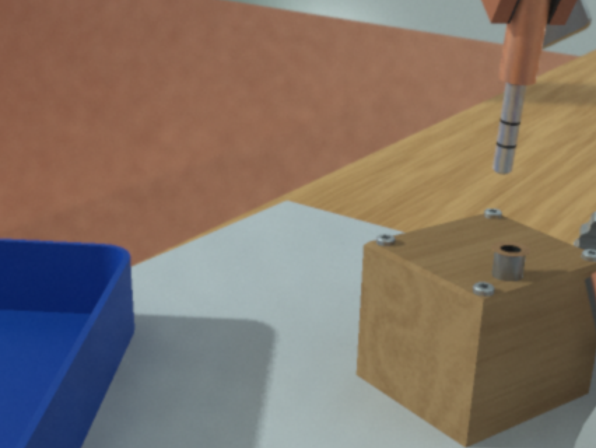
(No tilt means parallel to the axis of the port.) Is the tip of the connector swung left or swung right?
It's swung left.
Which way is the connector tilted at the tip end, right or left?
Left
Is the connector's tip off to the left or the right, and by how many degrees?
The left, 2°
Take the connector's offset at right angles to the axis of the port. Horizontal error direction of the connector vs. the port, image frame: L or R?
L
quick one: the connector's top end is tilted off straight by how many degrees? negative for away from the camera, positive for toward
+5°
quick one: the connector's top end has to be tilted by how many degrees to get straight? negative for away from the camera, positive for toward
-5°
